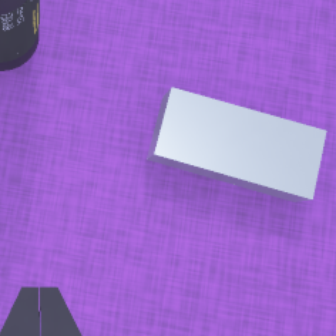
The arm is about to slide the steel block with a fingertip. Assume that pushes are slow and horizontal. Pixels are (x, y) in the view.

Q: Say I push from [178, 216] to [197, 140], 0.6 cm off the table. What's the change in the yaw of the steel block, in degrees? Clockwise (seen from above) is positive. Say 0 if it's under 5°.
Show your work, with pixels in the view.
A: In the view, it goes mostly up.
The center of mass is at [233, 145].
The push's line passes left of the center of mass.
Pushing up, left of the center of mass, turns it clockwise.
Answer: 23
